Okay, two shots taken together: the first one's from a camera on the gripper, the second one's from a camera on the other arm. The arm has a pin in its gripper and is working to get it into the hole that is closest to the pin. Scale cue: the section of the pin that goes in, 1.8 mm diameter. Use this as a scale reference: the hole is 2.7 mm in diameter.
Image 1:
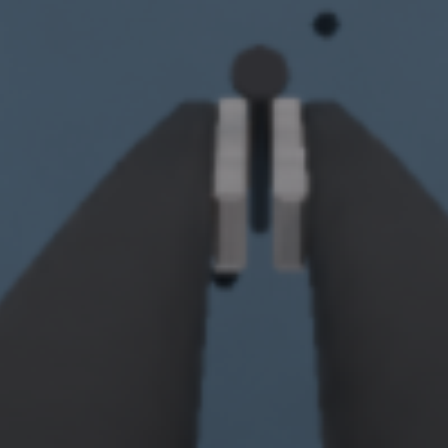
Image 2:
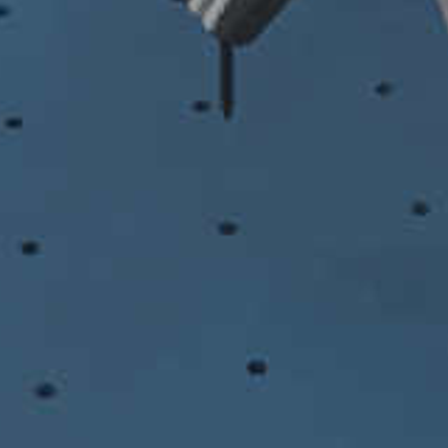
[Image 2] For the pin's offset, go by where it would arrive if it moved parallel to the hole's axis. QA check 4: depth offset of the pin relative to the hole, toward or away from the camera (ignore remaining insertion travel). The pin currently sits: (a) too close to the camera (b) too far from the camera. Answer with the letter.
b
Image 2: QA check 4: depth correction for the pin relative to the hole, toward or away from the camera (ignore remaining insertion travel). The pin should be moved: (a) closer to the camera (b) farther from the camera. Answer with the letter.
a
